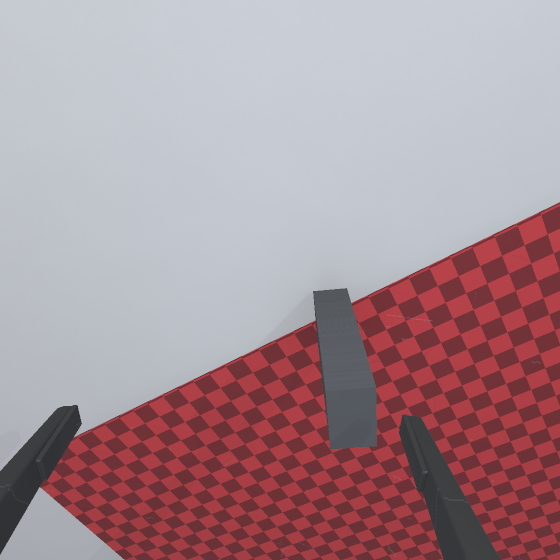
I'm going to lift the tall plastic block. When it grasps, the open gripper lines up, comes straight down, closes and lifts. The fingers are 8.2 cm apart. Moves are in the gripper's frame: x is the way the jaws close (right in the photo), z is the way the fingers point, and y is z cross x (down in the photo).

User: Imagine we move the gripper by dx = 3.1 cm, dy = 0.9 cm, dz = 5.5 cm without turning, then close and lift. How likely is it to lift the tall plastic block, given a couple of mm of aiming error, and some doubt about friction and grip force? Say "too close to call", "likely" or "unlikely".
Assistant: likely
